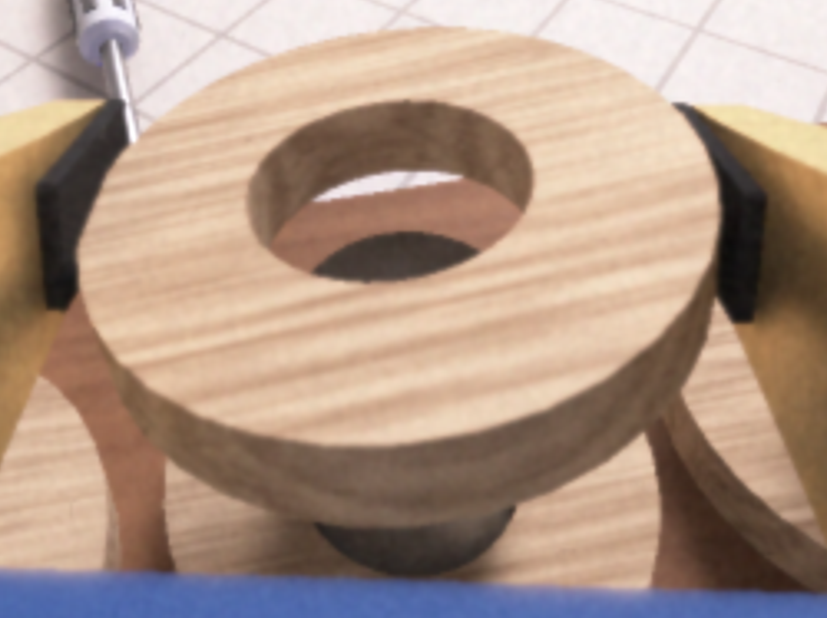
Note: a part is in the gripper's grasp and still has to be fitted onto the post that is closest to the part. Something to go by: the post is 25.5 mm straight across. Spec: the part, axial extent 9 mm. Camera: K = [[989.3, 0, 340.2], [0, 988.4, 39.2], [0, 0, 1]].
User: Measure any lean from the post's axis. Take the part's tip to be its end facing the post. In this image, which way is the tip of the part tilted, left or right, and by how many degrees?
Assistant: Right, 7 degrees
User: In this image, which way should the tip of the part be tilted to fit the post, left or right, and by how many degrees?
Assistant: Left, 7 degrees
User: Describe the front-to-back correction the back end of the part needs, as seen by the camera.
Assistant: Leaning toward the camera
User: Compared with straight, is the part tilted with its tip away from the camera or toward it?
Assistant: It's tilted with its tip toward the camera.
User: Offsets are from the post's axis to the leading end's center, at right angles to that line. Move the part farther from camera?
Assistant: No
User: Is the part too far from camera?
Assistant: Yes
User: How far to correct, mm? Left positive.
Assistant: -1.3 mm
